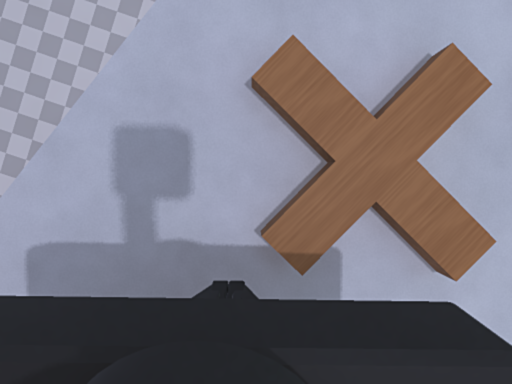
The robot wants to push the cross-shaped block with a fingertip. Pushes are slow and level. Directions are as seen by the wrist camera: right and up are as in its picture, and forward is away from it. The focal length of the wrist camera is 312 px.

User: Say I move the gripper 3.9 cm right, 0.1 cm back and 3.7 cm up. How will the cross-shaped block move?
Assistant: It slides along with almost no turn.

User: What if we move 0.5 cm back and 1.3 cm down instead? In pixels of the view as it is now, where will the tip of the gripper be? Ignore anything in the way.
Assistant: [227, 321]
